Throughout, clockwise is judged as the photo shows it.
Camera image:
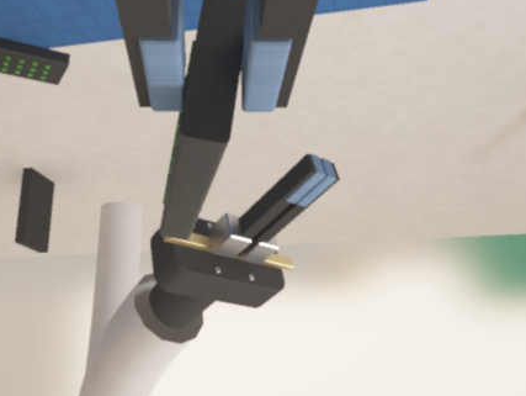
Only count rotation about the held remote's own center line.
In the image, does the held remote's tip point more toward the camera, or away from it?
away
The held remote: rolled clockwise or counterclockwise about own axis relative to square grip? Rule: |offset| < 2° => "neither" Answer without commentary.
clockwise
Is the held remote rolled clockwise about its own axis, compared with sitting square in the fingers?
yes
